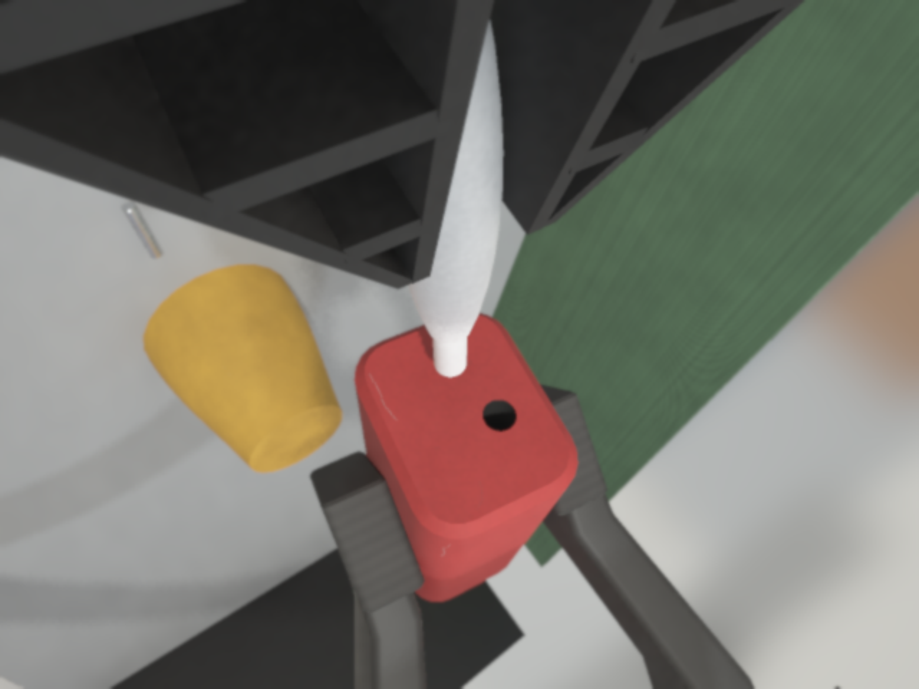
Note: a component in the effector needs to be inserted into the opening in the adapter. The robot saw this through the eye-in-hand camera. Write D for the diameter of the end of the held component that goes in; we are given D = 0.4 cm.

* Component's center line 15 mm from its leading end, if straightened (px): (458, 297)

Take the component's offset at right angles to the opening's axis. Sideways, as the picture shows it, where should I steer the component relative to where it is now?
Further right

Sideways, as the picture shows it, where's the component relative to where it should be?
Too far left
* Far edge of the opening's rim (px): (502, 399)
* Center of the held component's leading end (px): (450, 363)

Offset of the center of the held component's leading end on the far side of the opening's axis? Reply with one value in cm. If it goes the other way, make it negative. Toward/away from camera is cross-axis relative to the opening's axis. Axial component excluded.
0.33

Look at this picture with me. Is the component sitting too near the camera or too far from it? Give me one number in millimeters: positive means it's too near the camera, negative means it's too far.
-3.3 mm
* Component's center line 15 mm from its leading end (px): (448, 297)
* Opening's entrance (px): (499, 415)
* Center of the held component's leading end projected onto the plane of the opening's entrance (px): (447, 380)

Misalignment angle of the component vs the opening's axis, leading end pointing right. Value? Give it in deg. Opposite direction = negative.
4

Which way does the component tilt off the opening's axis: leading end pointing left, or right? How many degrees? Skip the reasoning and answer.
4 degrees right
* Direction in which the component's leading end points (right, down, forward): [0.00, 0.48, 0.88]
